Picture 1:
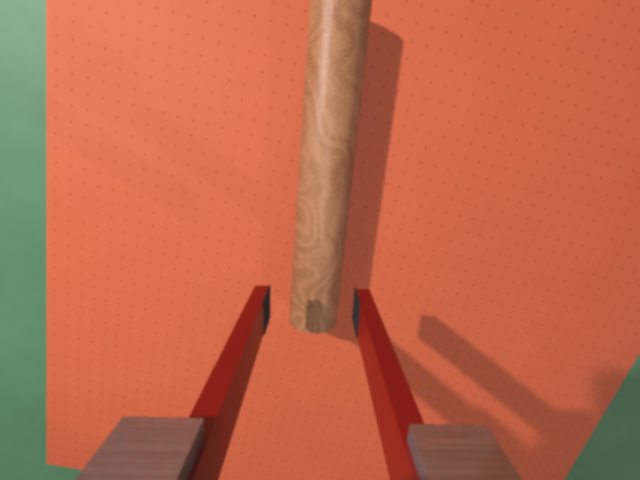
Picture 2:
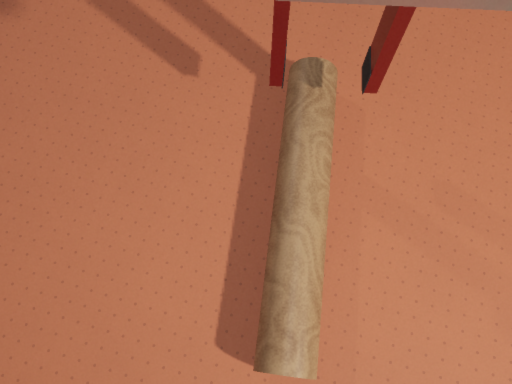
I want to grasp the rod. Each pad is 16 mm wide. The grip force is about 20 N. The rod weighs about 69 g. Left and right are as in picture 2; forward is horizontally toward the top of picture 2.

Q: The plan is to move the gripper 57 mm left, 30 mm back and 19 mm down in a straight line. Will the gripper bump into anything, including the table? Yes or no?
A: No
